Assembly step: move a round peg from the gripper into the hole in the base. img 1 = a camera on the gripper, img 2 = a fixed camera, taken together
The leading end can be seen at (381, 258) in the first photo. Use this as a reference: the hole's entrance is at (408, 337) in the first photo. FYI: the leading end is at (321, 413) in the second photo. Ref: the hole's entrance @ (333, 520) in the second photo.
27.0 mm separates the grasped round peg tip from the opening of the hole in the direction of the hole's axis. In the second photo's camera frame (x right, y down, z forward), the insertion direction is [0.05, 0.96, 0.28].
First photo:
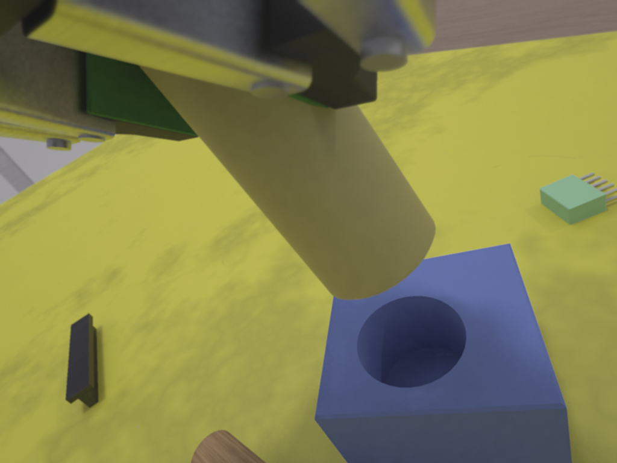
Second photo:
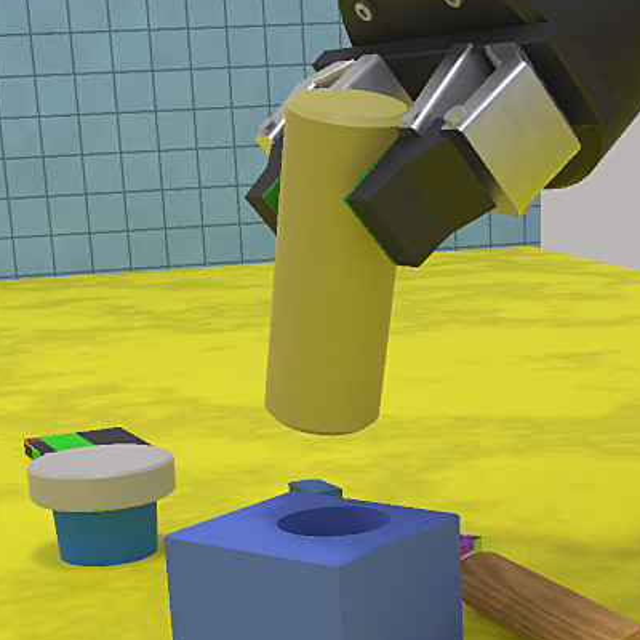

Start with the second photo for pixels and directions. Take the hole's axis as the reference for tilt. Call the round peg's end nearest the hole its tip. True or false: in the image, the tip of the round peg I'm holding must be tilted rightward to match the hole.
True
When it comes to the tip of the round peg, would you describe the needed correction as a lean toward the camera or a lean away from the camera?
Toward
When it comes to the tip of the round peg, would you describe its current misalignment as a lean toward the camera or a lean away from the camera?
Away
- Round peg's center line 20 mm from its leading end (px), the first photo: (330, 189)
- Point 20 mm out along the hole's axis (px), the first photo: (386, 284)
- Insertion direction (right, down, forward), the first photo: [0.39, 0.75, 0.53]
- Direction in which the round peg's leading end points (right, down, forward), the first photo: [0.59, 0.73, 0.33]
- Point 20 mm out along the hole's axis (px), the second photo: (329, 441)
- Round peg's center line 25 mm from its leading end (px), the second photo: (330, 314)
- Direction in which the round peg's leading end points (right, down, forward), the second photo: [-0.10, 0.86, 0.51]
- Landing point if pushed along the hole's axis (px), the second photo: (327, 521)
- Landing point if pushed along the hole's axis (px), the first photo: (412, 332)
